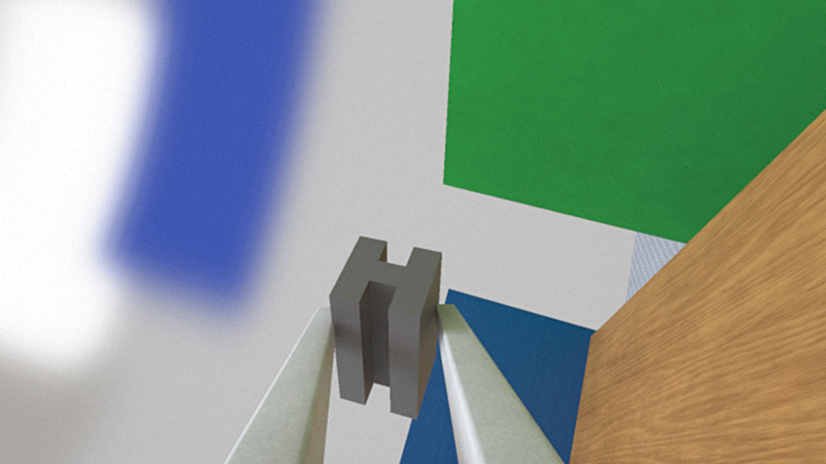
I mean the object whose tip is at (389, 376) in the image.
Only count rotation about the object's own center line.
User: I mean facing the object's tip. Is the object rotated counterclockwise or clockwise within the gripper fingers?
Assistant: Counterclockwise
